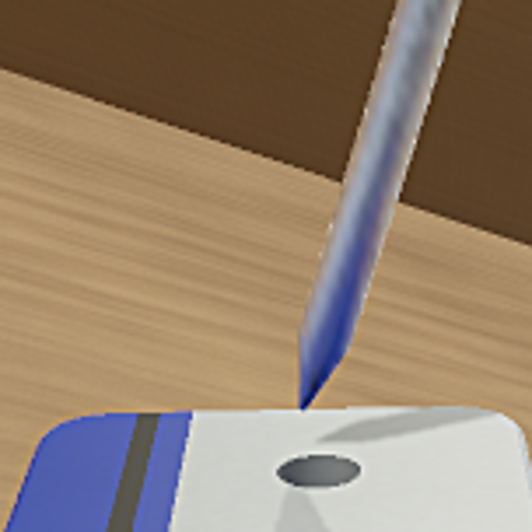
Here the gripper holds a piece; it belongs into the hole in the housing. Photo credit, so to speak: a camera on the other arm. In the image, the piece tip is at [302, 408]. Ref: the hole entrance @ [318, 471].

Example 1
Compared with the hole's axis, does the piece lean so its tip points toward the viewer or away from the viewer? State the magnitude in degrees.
8° away
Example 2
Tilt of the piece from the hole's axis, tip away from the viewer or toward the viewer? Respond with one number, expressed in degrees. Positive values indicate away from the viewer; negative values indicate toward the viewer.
8
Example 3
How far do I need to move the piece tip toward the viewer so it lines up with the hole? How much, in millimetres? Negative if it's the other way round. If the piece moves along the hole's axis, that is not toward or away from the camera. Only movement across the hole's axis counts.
3.1
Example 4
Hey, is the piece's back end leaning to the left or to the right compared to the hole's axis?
right
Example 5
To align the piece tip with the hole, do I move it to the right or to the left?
right
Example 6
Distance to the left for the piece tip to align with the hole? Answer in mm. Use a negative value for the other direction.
-0.8
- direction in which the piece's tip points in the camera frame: [-0.26, 0.87, 0.41]
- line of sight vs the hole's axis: 67°
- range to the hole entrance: 10.8 cm
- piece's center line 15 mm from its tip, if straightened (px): [293, 141]
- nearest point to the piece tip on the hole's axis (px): [317, 429]
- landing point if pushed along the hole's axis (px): [303, 449]
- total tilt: 19°
